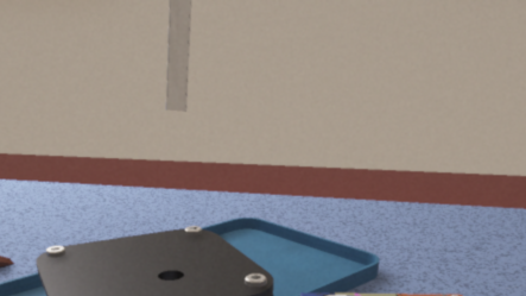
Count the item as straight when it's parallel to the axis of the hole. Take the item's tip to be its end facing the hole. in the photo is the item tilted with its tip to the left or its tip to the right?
left
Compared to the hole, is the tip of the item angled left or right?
Left.
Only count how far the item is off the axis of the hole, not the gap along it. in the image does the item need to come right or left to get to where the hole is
left
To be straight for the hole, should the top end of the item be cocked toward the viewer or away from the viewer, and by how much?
Toward the viewer, 5°
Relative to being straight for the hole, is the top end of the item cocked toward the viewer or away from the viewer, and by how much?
Away from the viewer, 5°
